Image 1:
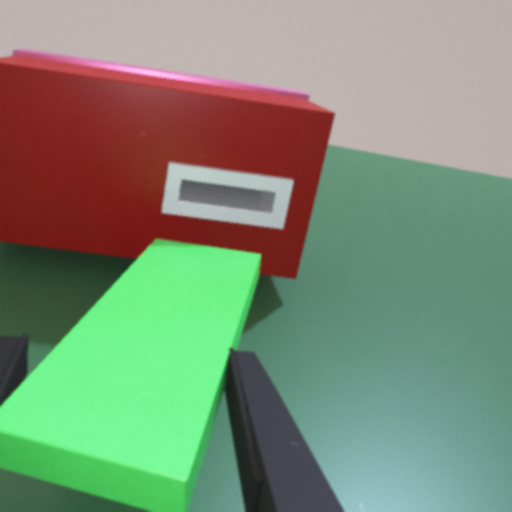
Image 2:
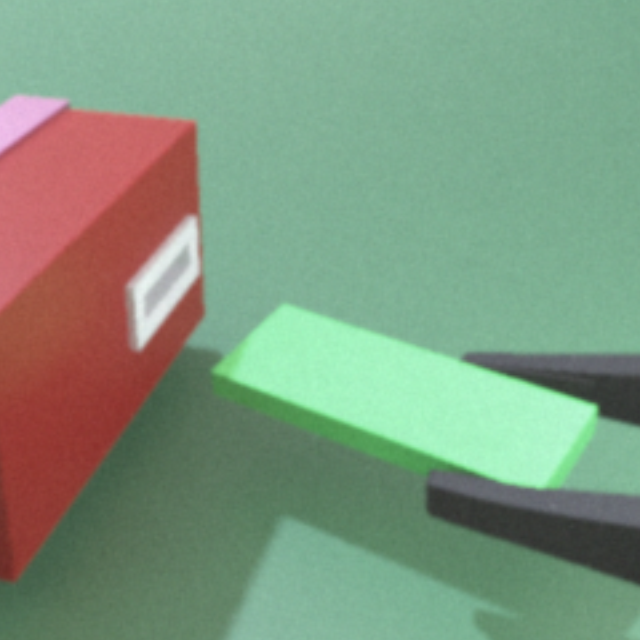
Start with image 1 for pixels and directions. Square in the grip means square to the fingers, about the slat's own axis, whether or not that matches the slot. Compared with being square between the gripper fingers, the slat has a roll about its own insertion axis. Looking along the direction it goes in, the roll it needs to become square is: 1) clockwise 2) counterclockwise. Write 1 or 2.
1
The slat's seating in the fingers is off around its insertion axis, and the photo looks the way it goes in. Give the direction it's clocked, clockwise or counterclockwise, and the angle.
counterclockwise, 2°
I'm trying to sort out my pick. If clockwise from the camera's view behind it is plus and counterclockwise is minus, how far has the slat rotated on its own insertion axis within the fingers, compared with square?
-2°
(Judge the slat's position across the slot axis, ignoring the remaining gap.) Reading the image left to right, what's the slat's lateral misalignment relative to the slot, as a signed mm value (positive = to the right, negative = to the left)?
-10.1 mm
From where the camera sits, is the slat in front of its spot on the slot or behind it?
behind
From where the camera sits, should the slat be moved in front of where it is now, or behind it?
in front
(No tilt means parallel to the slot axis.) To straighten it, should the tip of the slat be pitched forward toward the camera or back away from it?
The tip should be pitched forward toward the camera.
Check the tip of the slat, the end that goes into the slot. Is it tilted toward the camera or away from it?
Away from it
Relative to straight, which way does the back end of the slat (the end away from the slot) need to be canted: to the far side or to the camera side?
Far side
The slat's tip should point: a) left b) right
a
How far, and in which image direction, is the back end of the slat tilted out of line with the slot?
16° to the left
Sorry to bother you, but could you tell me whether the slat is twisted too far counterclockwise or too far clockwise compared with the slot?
Counterclockwise
